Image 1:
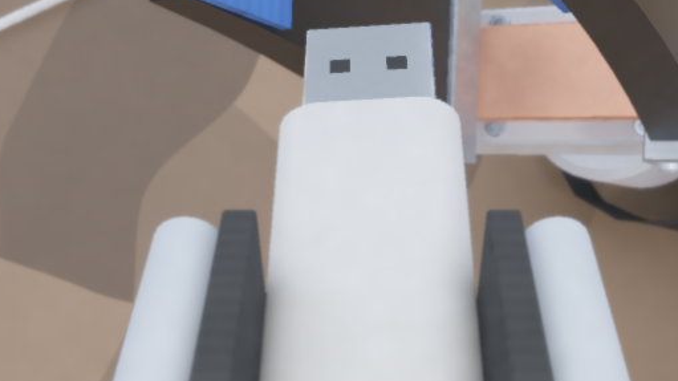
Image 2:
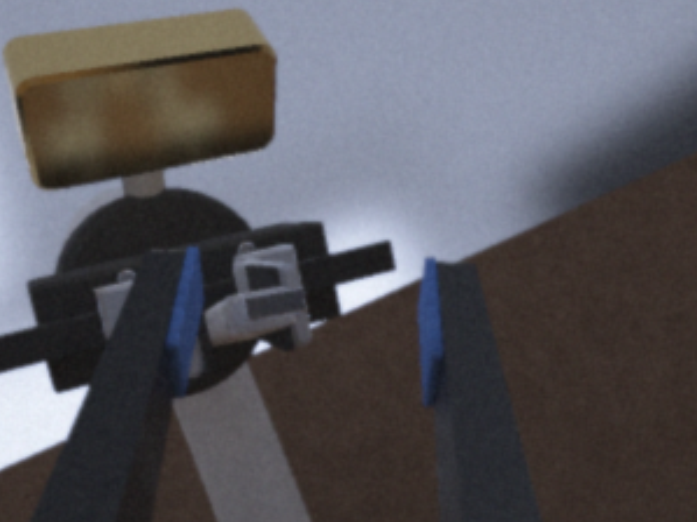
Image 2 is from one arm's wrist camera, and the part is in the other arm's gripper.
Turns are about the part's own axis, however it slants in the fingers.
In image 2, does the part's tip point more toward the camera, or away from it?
Toward

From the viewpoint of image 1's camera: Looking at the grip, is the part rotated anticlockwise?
Yes

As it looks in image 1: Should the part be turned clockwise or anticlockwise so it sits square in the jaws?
Clockwise

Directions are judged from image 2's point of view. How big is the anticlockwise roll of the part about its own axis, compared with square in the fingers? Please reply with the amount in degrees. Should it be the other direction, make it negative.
-4
